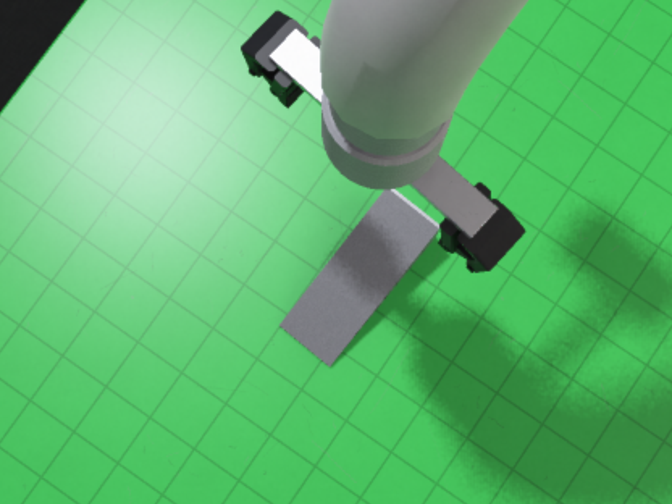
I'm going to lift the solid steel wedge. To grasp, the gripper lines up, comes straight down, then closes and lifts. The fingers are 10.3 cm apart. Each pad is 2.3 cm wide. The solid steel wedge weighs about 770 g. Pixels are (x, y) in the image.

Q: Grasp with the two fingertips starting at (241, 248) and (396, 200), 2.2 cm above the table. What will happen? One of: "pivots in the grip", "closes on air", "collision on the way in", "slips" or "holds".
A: collision on the way in
